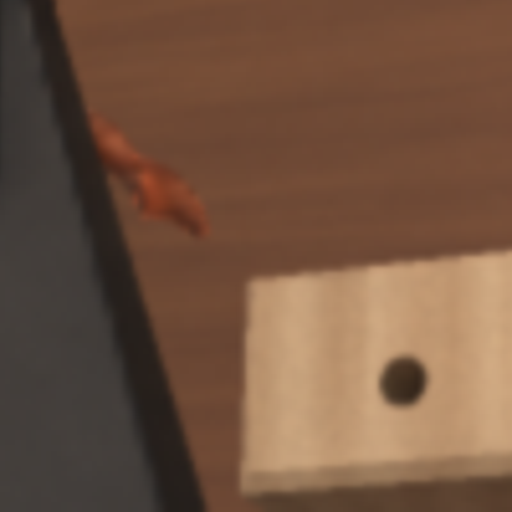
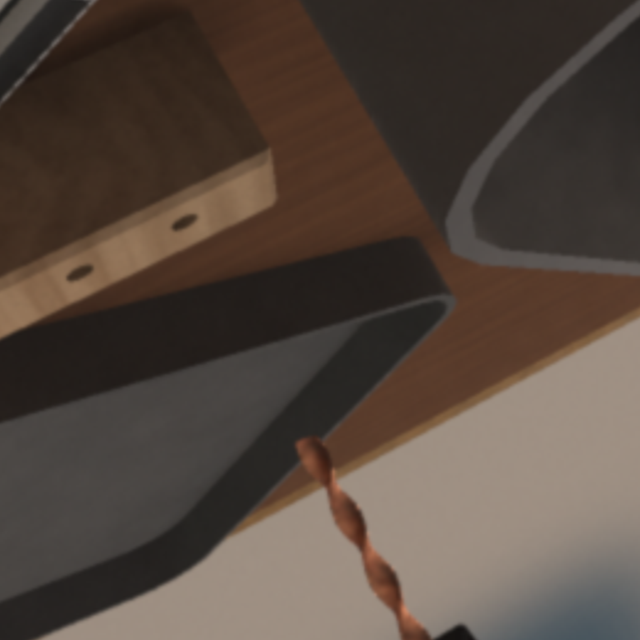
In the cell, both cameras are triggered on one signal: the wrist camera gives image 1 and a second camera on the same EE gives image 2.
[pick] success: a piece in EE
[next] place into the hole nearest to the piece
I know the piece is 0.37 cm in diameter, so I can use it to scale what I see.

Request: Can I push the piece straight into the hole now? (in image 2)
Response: Yes. It's lined up and straight, so slide it straight in.
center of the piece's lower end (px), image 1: (191, 220)
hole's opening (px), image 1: (403, 381)
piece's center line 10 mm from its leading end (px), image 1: (121, 165)
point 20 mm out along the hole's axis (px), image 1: (287, 293)
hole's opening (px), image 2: (184, 222)
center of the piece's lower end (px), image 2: (306, 439)
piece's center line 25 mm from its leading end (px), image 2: (398, 608)
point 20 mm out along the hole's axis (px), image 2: (253, 345)
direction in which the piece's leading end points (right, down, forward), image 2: [-0.50, -0.84, 0.21]
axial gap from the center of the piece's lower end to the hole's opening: 35 mm
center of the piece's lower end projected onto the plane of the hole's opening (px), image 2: (184, 222)
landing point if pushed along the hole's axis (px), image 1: (403, 381)
